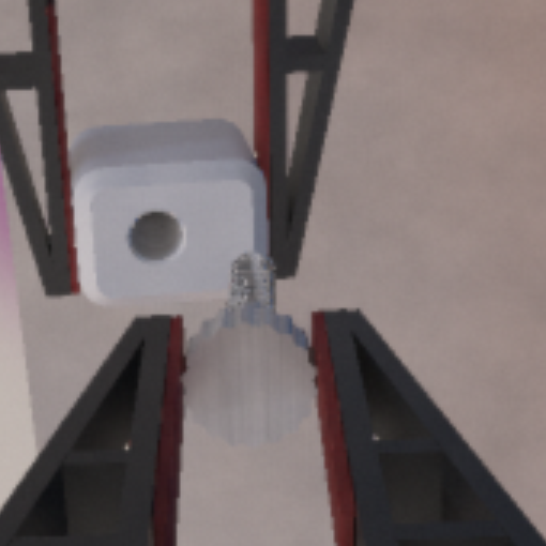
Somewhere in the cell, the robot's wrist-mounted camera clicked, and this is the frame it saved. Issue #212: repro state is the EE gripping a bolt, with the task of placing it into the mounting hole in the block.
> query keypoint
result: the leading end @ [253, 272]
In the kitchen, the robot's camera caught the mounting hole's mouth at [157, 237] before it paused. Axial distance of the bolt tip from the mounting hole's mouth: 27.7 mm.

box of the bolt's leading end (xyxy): [230, 251, 276, 294]
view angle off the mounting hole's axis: 20°
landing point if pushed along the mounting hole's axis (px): [221, 191]
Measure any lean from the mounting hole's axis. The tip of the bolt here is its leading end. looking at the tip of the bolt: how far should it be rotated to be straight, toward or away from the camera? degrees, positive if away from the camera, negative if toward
-3°
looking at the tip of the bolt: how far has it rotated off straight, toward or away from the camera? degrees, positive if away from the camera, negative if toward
+3°
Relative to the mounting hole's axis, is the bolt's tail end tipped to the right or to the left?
left
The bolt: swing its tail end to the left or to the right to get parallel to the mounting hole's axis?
right
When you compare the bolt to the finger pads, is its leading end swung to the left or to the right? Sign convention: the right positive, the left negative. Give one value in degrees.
+2
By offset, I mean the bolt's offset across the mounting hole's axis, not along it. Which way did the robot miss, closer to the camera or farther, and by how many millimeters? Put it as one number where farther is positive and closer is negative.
-3 mm
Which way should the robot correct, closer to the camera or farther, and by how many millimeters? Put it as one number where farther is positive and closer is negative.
+3 mm
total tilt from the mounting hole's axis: 9°
